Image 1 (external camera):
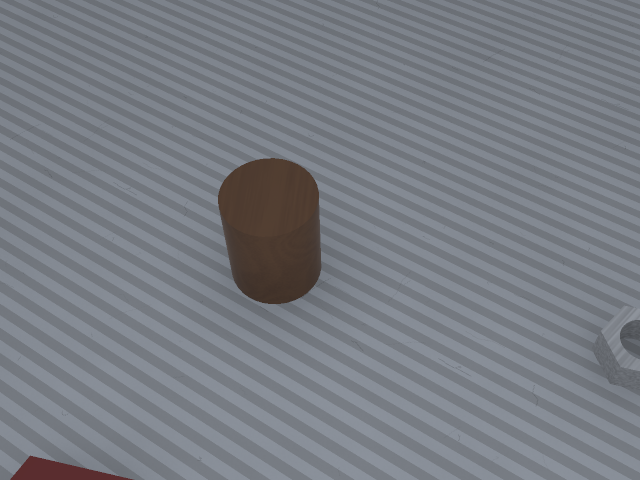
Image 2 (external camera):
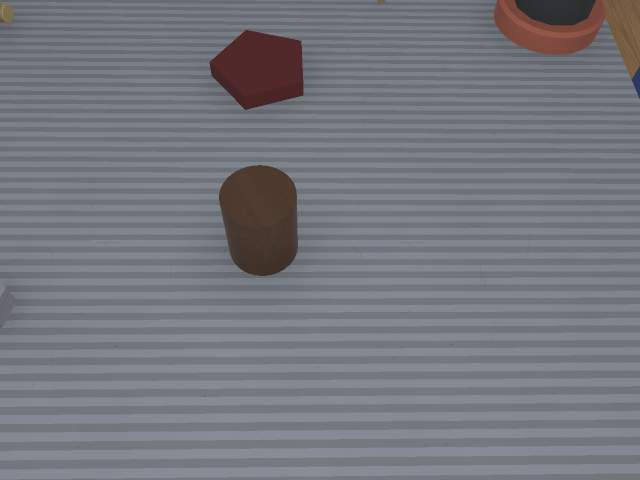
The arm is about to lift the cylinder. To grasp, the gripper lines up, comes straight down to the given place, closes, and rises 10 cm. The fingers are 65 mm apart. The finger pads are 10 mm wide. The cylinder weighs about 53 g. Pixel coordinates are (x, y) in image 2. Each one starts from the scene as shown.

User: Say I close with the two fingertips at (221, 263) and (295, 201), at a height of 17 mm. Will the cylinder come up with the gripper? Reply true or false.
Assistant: true

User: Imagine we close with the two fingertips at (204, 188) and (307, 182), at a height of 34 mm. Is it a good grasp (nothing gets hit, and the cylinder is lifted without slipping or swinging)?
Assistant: No

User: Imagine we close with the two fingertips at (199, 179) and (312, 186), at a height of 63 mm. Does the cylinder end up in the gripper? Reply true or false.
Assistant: false
